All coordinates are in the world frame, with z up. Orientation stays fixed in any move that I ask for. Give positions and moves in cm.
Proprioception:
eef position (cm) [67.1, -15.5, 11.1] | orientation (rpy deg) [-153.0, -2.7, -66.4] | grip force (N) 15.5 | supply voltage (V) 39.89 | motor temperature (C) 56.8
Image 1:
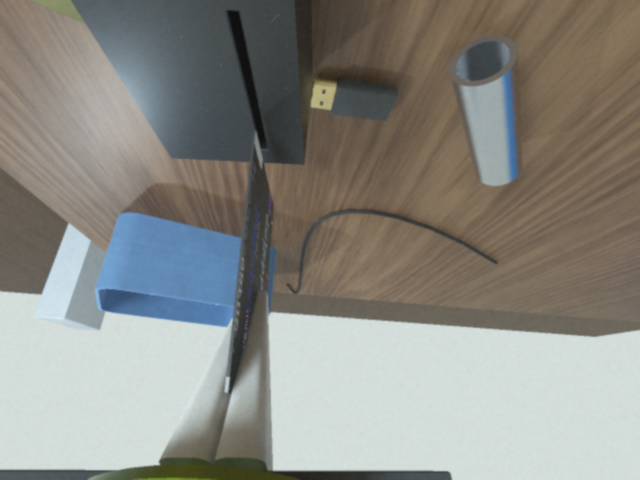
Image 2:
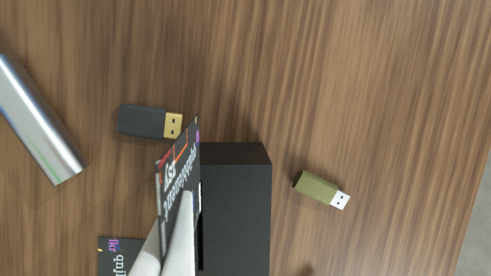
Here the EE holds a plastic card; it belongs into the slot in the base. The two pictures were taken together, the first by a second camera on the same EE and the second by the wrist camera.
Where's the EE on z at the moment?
11.1 cm
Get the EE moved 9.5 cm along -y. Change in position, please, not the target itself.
[0.0, -9.5, 0.0]
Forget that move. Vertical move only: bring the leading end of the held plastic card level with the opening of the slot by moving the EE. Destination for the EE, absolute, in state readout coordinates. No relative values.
[67.1, -15.5, 10.7]
